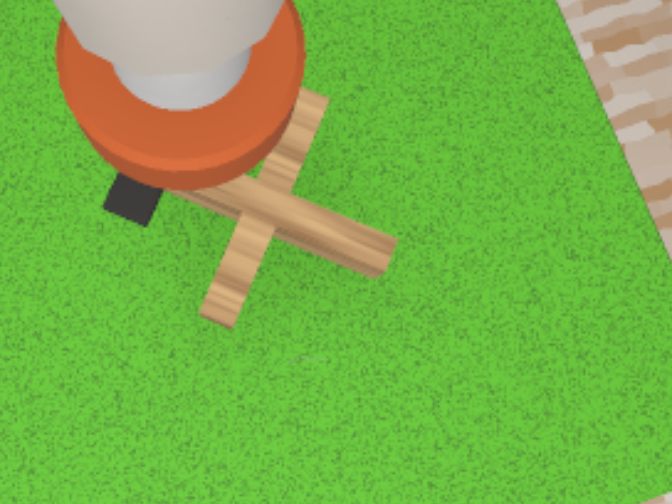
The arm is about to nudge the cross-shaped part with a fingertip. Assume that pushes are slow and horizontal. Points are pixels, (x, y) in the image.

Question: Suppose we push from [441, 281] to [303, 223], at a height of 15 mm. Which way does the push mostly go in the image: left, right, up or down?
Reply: left

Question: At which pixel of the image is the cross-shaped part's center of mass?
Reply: [264, 208]

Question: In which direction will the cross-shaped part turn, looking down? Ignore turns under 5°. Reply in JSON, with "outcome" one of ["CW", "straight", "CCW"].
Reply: {"outcome": "straight"}
